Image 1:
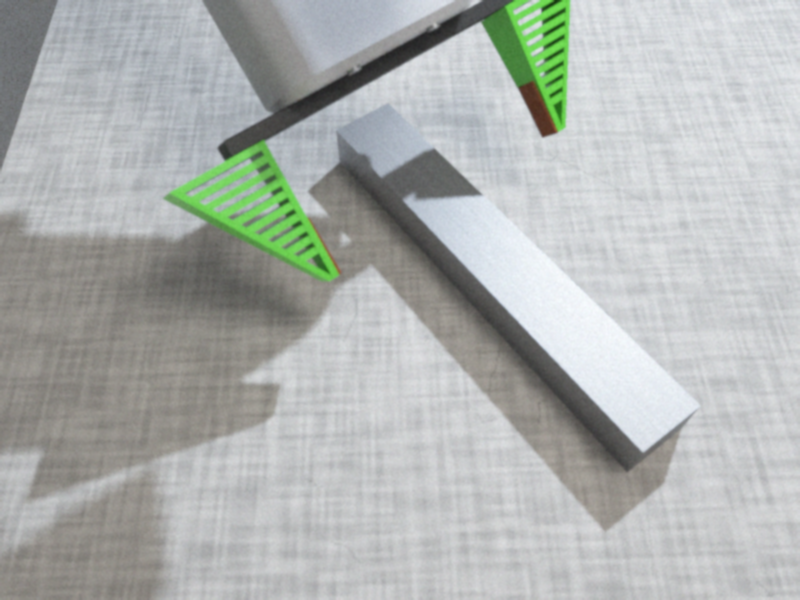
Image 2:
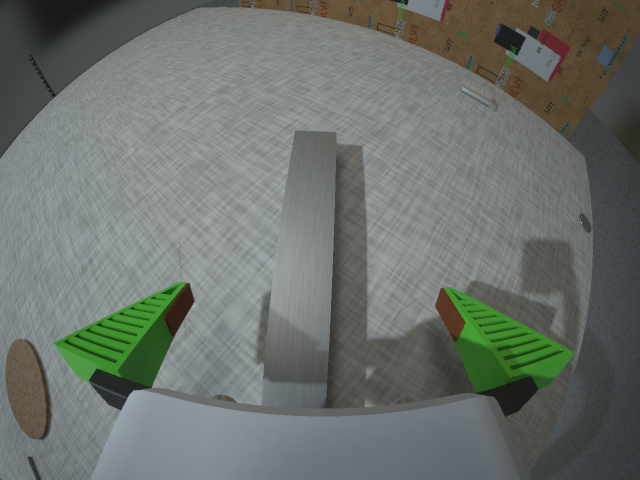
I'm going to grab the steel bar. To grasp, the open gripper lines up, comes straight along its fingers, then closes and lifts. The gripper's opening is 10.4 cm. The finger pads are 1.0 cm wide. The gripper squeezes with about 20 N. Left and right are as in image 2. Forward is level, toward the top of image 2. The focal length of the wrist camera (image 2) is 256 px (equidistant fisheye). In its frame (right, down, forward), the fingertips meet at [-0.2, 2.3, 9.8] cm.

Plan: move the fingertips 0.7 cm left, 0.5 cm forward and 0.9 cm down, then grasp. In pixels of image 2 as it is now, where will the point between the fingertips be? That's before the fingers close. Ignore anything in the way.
[299, 292]

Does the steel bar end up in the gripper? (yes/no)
no

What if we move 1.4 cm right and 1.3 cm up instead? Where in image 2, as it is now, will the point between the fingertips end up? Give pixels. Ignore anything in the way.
[355, 291]

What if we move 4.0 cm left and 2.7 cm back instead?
[211, 360]

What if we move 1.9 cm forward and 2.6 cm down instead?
[314, 272]

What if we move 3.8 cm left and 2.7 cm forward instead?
[230, 236]

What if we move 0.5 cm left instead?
[302, 298]

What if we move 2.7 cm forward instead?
[315, 236]
